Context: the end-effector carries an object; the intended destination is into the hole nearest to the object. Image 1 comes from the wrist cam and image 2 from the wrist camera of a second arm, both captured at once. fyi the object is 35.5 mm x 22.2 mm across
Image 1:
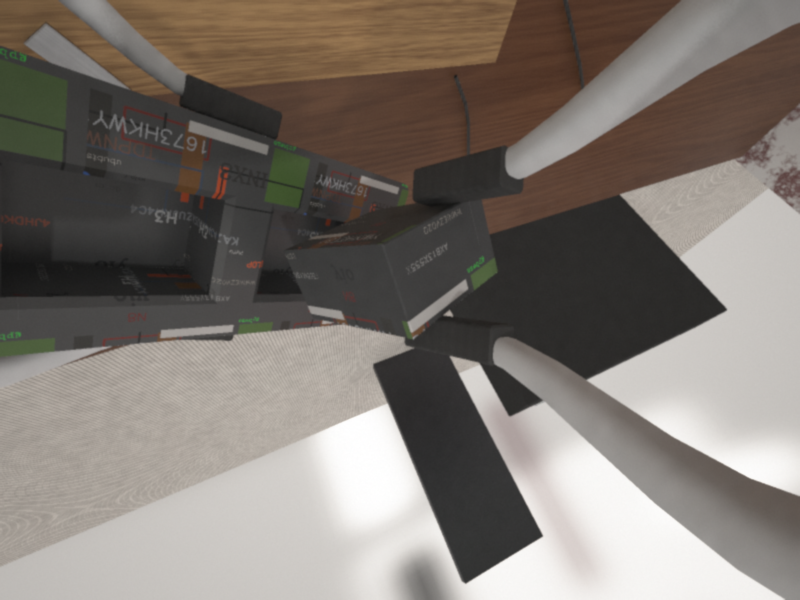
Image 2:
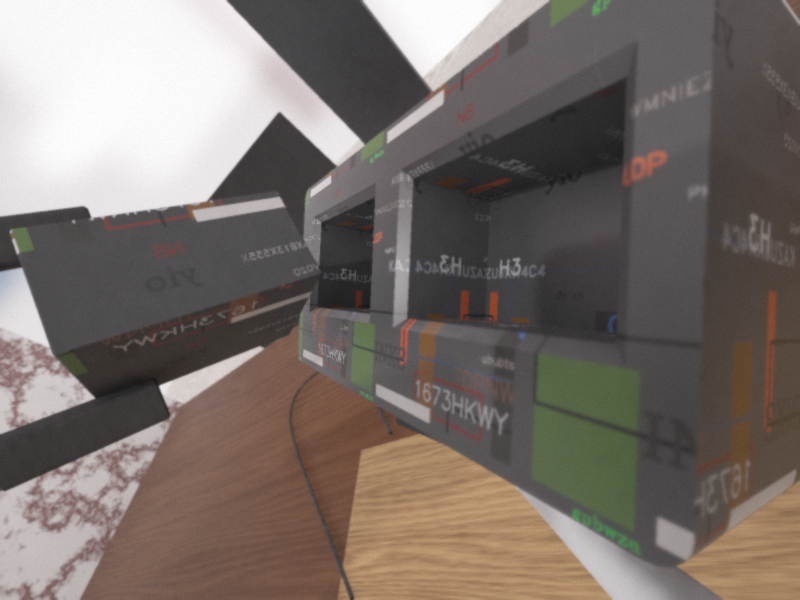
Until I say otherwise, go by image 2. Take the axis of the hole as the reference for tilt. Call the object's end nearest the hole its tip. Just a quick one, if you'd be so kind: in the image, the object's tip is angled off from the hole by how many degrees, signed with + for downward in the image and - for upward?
-19°
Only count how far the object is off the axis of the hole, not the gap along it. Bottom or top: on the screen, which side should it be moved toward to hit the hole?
top
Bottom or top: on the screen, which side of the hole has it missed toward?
bottom
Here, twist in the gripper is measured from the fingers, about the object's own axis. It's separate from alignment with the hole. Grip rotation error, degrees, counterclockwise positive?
+28°
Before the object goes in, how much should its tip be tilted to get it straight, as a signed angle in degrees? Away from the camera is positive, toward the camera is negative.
-9°
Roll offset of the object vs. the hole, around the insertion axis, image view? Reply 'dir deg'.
ccw 28
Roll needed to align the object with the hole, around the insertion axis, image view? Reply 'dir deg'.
cw 28
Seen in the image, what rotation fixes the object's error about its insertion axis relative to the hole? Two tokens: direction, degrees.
clockwise 28
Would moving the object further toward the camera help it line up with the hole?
No
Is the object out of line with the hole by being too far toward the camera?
Yes
